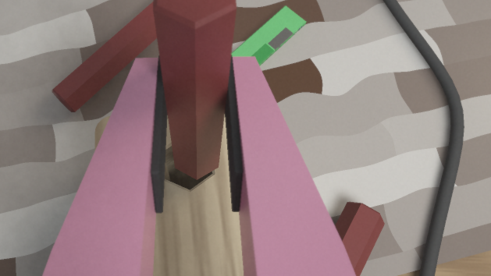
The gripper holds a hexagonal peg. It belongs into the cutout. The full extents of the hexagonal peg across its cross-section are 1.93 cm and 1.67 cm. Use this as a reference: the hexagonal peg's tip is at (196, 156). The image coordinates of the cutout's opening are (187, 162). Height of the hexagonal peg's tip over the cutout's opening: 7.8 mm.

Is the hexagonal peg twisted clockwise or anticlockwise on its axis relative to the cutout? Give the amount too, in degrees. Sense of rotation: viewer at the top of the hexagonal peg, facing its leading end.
5° clockwise
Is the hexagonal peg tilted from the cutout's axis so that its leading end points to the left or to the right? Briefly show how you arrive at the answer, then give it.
Leading end at (196, 156)
50 mm back along its center line: (195, 100)
If it were straight, that would be at (190, 105)
The difference has a component of 5.6 px to the right
At about 3.36 px/mm, that's 5.6 / 3.36 = 1.7 mm
Its top leans asin(1.7 / 50) = 2° that way, so its leading end points to the left
=> left
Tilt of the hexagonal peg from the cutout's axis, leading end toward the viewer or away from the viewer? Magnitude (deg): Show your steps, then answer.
Leading end at (196, 156)
50 mm back along its center line: (195, 100)
If it were straight, that would be at (190, 105)
The difference has a component of 4.0 px away from the viewer
At about 3.08 px/mm, that's 4.0 / 3.08 = 1.3 mm
Its top leans asin(1.3 / 50) = 1° that way, so its leading end points toward the viewer
=> 1° toward
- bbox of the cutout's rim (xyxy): [162, 137, 212, 187]
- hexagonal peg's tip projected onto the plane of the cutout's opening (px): (197, 162)
